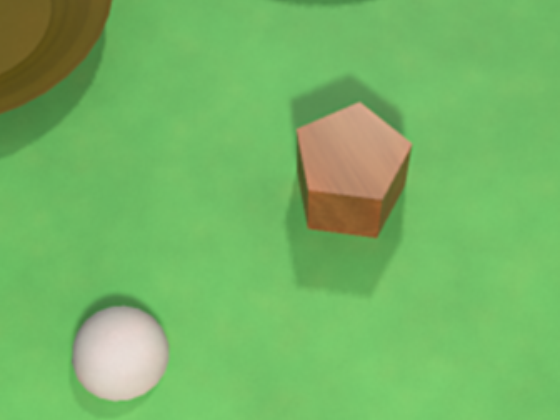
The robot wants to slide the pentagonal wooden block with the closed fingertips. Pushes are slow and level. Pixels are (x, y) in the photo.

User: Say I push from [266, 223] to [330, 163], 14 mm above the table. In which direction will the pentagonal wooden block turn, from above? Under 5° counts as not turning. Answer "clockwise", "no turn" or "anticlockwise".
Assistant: clockwise
